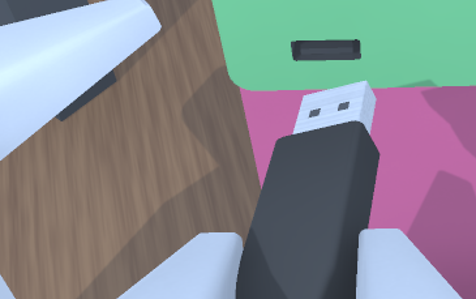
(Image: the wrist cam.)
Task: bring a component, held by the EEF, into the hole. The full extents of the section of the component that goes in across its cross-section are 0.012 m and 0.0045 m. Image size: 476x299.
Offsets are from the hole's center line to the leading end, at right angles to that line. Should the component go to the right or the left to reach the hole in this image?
The left

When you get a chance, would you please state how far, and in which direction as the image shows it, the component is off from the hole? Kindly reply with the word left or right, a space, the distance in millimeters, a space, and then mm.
right 2.8 mm

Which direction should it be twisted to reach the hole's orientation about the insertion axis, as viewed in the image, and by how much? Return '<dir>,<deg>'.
clockwise,21

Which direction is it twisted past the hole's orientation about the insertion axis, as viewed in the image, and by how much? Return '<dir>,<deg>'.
counterclockwise,21

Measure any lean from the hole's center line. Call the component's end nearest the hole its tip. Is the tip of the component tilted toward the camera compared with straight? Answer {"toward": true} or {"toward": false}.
{"toward": false}

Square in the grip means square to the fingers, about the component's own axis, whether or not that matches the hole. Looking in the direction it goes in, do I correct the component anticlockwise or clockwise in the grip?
clockwise

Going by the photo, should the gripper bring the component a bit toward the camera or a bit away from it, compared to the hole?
A bit away from the camera, 1.9 mm.

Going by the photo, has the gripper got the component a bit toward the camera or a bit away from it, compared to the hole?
A bit toward the camera, 1.9 mm.

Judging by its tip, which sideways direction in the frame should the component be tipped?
Left

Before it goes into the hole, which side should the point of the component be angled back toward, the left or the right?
It should be angled back toward the left.
